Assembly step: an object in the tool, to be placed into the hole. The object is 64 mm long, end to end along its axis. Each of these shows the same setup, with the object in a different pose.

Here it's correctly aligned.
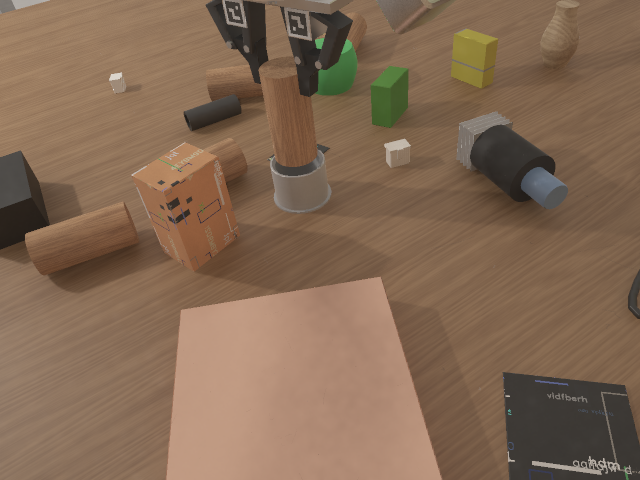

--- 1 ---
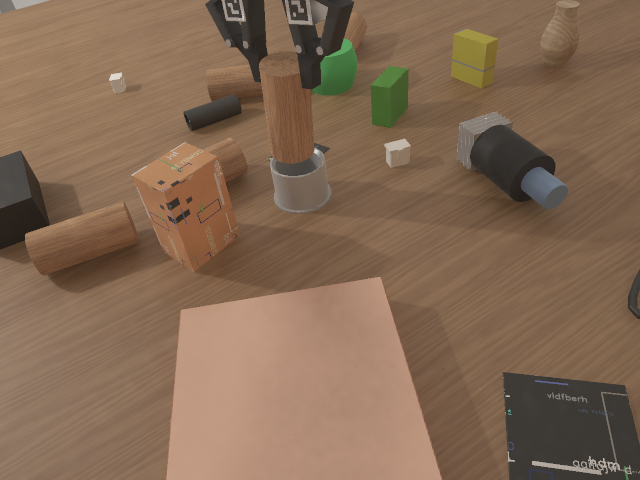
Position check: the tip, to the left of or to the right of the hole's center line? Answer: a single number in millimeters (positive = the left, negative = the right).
2.1
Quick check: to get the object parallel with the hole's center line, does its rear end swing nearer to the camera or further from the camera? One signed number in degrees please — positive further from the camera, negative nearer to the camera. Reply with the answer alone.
4.6
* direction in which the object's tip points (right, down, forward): [0.04, 0.68, 0.73]

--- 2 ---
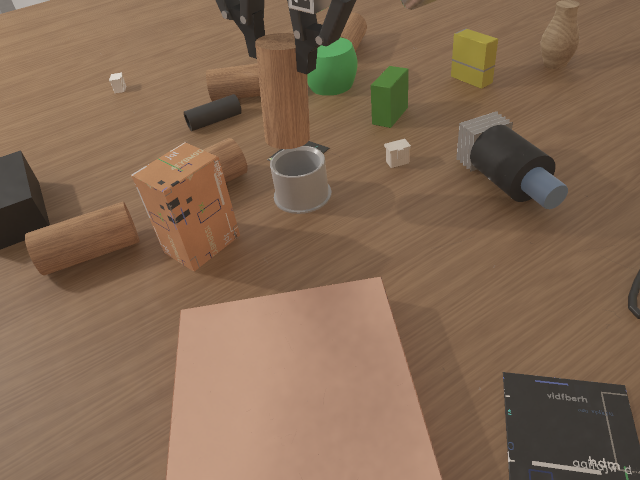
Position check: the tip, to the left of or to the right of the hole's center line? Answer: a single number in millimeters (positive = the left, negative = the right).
4.2
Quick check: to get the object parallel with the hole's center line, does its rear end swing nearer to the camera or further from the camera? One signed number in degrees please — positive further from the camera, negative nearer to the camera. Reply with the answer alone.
-2.9
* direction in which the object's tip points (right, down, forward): [0.02, 0.77, 0.63]

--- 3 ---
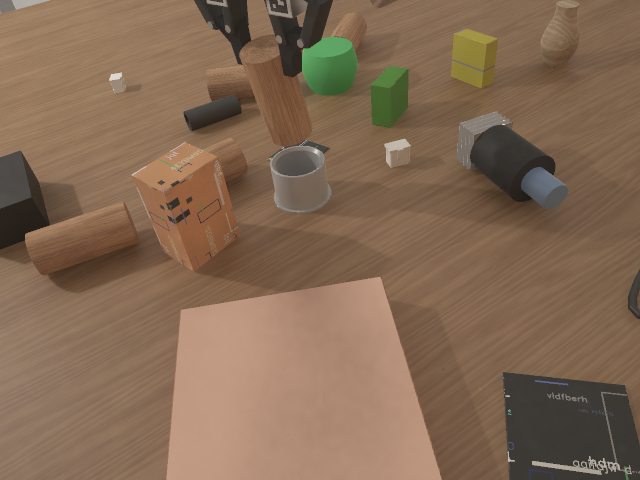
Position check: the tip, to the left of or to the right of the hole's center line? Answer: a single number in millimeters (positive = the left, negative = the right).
1.0
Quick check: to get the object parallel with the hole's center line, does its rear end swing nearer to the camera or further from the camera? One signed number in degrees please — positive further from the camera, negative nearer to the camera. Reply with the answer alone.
7.0
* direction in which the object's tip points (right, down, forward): [0.22, 0.62, 0.76]

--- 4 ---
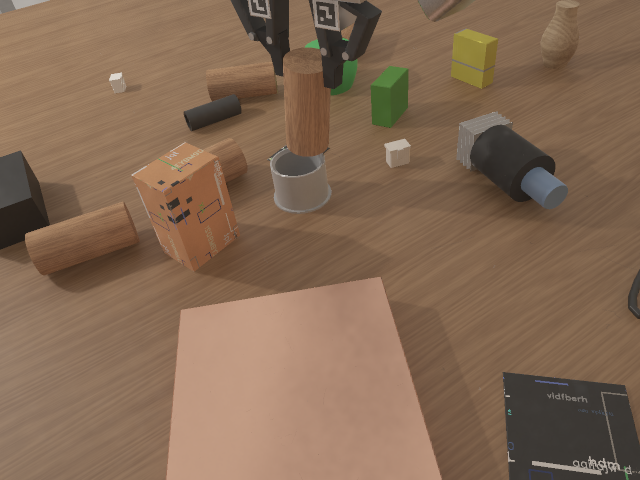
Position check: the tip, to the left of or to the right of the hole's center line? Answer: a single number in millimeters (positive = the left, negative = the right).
-8.9
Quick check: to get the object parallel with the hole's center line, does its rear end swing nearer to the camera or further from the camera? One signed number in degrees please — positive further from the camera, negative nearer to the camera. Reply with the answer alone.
7.7
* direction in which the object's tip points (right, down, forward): [-0.02, 0.65, 0.76]
